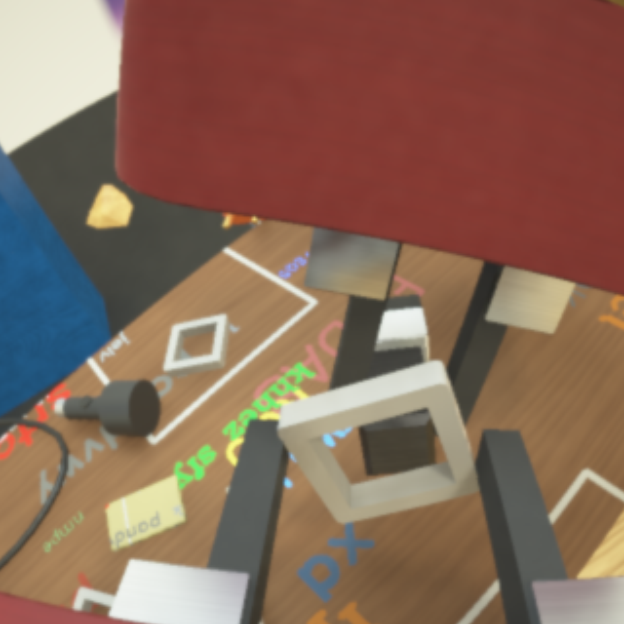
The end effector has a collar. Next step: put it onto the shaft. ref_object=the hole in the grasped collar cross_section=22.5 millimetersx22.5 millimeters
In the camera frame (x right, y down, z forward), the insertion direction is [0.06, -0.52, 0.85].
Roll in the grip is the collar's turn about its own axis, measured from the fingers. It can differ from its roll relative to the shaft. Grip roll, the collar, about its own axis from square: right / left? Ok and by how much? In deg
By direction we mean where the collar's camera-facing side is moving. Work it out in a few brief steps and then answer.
Across its leading end, its midline runs from (311, 457) to (461, 418)
Square in the fingers, that would run from (304, 436) to (462, 440)
So it's rolled about 23° left
=> 23° left
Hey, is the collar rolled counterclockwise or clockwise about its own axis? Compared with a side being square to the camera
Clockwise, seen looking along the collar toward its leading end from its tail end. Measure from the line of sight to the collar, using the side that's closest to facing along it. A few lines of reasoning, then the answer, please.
Across its leading end, its midline runs from (311, 457) to (461, 418)
Square to the camera, that would run from (305, 443) to (463, 433)
So it's rolled about 16° counterclockwise
=> counterclockwise
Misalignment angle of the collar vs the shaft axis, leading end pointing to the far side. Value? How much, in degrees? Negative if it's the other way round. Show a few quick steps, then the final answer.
If it were straight, the collar would be seen about 38° from end-on
It's seen about 46° from end-on
Its tail end leans 46 - 38 = 8° to the far side, so its leading end points to the near side
=> -8
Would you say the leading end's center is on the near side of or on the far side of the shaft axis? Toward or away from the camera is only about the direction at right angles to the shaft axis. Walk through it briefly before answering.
Leading end at (384, 439), shaft at (398, 451)
Gap along the axis ≈ 17.9 mm
Pushed straight on, it lands at (382, 389)
Its miss has a component of 62.5 px to the near side
Scale that way ≈ 3.44 px/mm
Offset = 62.5 / 3.44 = 18.2 mm
=> near side
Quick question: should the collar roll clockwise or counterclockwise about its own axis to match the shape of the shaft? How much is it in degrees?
12° clockwise
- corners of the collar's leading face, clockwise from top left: (277, 405), (441, 357), (477, 467), (339, 501)
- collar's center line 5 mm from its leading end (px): (385, 457)
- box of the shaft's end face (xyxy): [366, 424, 429, 475]
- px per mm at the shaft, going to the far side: 3.2
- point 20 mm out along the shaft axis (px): (402, 510)
